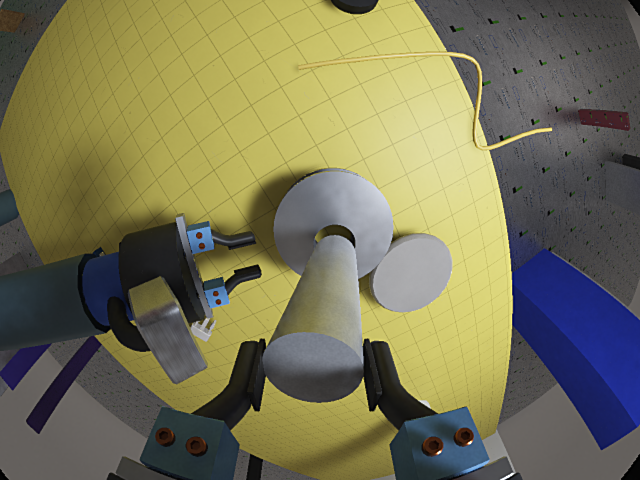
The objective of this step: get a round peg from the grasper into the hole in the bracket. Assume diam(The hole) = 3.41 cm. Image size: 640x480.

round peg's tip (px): (334,255)
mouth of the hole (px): (334,244)
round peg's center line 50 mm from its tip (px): (329,285)
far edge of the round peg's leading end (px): (337,275)
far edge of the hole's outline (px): (337,263)
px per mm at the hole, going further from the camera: 1.1
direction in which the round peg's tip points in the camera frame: [0.13, -0.22, 0.97]
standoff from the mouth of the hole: 22.8 mm
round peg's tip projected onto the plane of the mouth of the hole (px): (332,243)
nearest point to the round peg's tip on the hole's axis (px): (337,257)
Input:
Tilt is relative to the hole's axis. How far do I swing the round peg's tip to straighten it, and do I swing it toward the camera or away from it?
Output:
10°, toward the camera
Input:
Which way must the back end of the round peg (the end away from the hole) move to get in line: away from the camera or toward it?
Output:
Away from the camera
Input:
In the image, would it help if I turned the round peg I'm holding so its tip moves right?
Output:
No
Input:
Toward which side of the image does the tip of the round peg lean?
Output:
Right
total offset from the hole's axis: 2.2 mm
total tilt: 11 degrees
